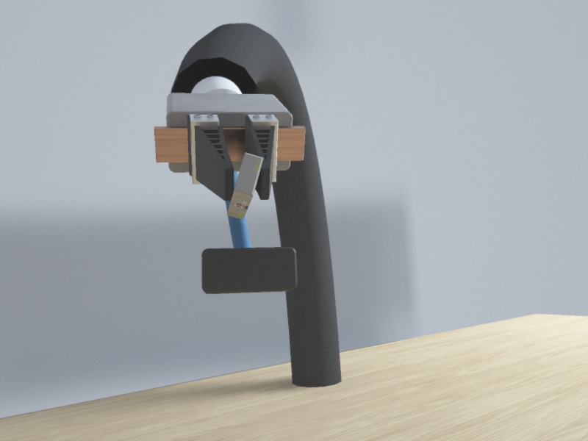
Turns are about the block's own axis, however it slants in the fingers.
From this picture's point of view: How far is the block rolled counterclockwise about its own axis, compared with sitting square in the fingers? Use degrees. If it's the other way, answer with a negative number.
-19

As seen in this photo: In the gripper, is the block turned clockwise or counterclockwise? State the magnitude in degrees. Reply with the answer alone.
clockwise, 19°
